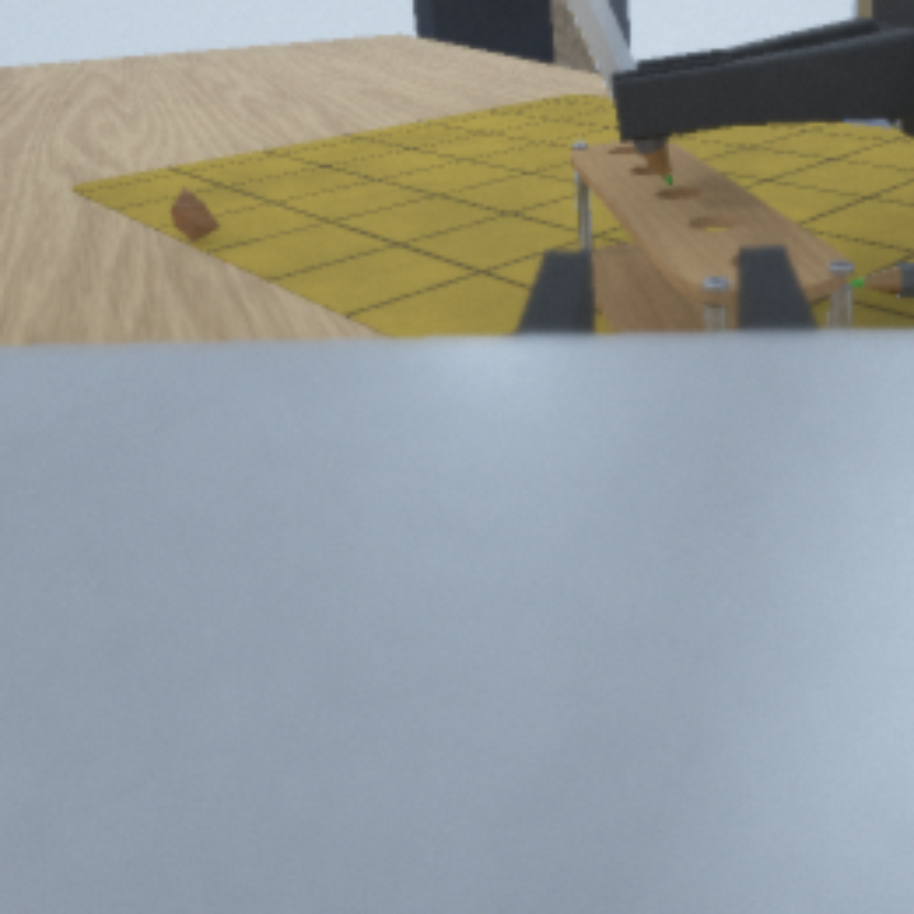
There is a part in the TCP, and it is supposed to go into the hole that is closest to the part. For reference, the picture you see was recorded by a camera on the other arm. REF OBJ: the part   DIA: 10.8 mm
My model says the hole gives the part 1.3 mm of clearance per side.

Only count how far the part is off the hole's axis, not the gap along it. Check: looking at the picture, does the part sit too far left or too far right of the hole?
Too far left
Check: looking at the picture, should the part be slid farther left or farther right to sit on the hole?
Farther right
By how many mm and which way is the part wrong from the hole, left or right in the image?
2.4 mm left
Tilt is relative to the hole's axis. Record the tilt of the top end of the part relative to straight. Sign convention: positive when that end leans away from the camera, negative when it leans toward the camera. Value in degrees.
-19°
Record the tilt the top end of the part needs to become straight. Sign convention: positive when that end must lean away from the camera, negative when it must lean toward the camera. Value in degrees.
19°
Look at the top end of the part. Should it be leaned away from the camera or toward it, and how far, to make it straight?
Away from the camera, 19 degrees
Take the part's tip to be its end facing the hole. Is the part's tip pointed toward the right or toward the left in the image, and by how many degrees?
Toward the right, 19°
